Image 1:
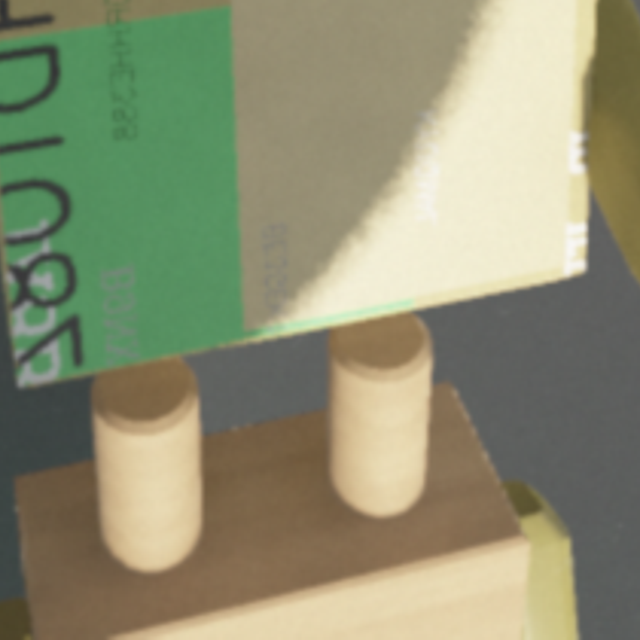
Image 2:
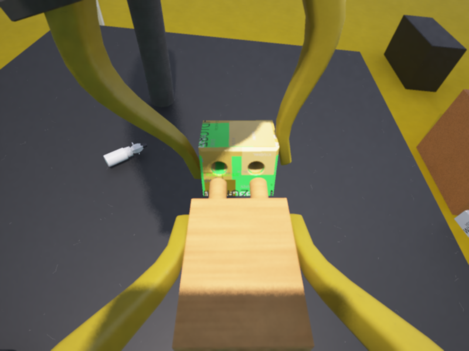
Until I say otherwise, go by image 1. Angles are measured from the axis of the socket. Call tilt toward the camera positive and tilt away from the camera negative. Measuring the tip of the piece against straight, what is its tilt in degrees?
+6°
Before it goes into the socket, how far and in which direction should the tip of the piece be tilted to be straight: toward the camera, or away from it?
6° away from the camera
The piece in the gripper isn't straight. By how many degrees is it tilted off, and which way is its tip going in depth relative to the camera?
6°, tip toward the camera
